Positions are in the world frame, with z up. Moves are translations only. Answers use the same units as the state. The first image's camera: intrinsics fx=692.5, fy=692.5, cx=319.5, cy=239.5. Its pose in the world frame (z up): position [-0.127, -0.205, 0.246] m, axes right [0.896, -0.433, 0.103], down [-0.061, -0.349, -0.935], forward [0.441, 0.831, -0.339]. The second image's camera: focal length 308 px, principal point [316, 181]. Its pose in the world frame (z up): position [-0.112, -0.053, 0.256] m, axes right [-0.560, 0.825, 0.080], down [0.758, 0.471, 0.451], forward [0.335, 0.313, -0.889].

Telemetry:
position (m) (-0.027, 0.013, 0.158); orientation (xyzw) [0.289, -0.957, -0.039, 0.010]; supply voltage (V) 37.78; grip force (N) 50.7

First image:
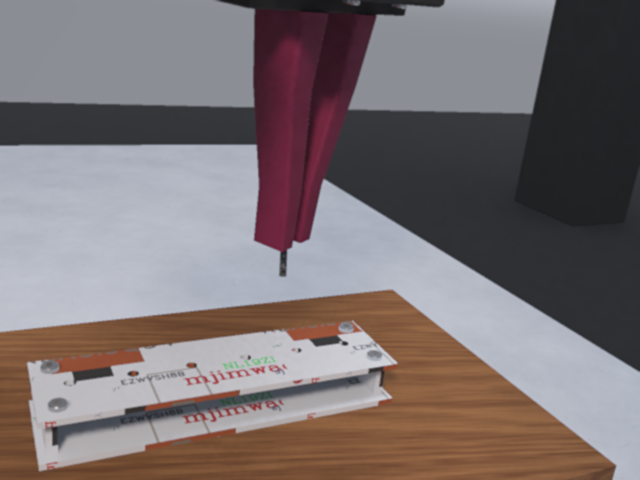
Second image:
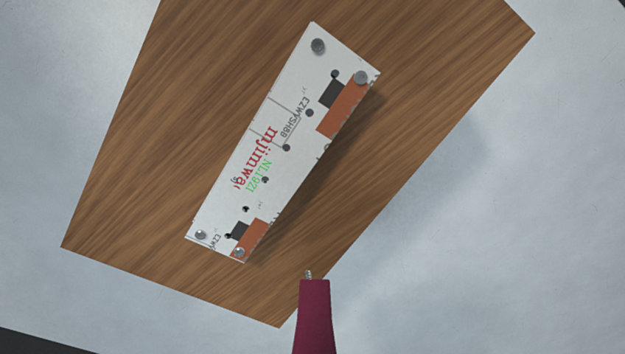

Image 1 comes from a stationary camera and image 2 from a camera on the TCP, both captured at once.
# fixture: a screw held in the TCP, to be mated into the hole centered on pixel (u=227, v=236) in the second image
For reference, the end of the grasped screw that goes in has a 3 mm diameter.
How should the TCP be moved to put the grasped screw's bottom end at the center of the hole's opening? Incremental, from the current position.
(0.006, -0.040, -0.008)
